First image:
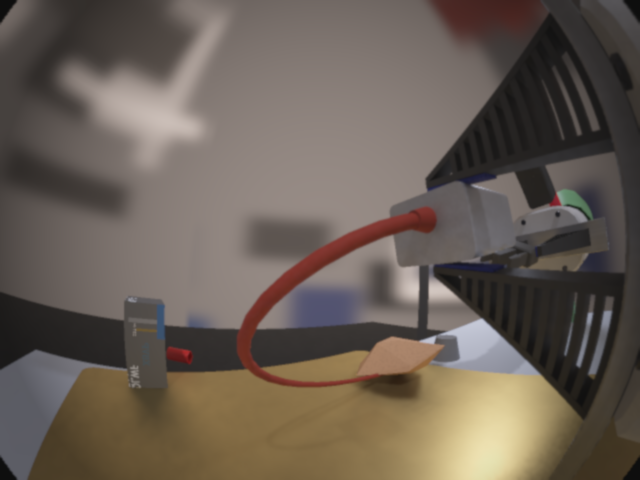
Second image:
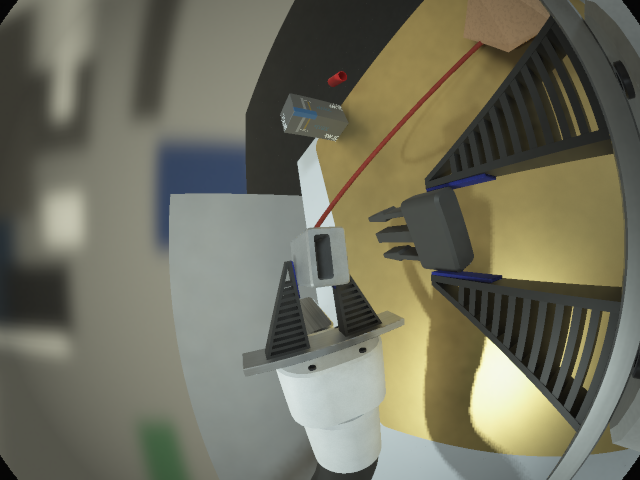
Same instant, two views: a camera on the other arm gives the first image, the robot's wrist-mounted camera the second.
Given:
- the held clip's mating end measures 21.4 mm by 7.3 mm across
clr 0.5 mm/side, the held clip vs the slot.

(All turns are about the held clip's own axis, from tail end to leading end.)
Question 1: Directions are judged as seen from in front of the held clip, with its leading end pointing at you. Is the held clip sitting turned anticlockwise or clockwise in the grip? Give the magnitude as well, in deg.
Clockwise, 22.2 deg
